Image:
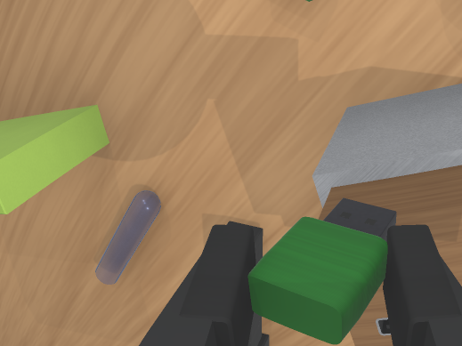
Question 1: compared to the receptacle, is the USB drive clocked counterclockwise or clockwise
clockwise

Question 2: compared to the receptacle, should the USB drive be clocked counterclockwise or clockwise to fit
counterclockwise

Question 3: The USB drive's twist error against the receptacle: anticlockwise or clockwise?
The twist error is clockwise.

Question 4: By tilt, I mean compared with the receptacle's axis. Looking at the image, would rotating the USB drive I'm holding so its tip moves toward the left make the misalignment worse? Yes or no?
No

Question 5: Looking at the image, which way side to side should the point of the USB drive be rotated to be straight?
Left

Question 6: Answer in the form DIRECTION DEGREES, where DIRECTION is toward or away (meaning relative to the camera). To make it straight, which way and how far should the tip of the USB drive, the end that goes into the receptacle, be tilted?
away 4

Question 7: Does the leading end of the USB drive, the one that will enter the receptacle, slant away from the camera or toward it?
toward

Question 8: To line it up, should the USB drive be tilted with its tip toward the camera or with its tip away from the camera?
Tilt it 4° with its tip away from the camera.

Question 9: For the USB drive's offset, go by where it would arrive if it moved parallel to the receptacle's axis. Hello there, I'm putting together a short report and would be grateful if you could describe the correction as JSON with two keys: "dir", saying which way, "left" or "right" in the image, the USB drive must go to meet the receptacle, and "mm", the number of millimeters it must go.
{"dir": "right", "mm": 11.8}

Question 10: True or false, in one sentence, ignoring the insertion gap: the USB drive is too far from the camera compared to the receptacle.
False, it is not too far from the camera.
